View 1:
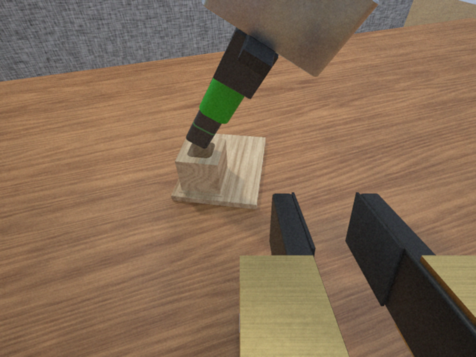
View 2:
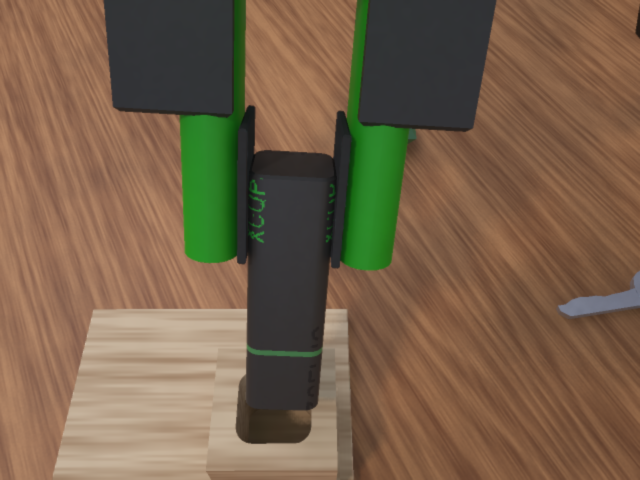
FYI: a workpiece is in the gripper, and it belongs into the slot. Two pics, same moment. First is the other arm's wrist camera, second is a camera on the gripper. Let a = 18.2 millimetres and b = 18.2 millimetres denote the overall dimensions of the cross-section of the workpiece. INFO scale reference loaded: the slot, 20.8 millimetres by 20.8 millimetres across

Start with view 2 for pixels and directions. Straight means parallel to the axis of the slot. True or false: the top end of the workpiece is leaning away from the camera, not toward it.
True

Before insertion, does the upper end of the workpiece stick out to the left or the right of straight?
right

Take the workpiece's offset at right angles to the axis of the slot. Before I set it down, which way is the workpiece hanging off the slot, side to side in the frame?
Right

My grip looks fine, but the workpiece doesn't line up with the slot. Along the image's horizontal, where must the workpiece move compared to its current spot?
To the left of it.
